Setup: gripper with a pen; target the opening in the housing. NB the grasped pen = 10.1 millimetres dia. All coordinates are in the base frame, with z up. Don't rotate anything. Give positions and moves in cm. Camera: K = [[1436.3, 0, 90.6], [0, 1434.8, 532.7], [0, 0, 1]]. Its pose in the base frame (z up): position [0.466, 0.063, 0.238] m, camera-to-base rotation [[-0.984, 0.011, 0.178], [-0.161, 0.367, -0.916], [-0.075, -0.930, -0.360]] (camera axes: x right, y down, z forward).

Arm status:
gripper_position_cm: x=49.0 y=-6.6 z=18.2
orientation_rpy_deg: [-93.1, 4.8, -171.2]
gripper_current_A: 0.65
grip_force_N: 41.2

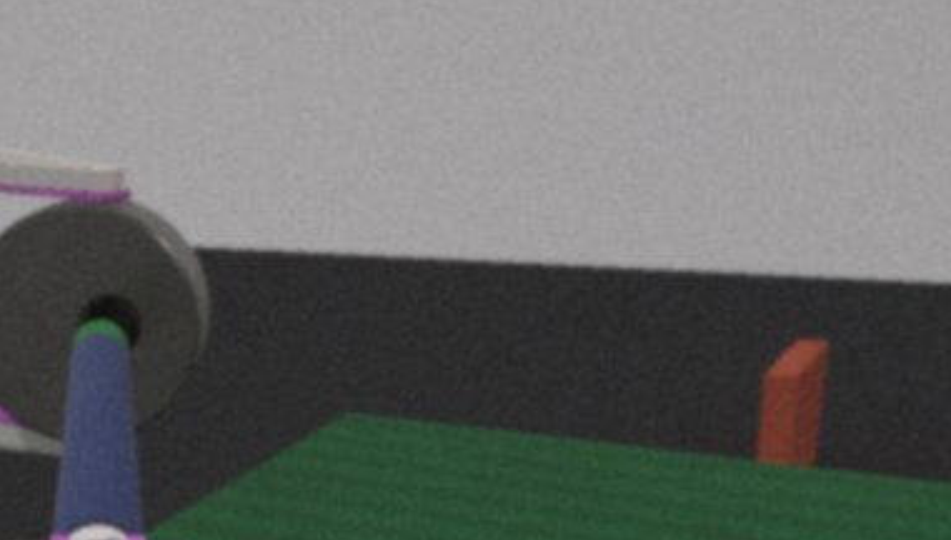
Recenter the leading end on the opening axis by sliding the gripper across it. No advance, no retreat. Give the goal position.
x=49.2 y=-6.6 z=18.1
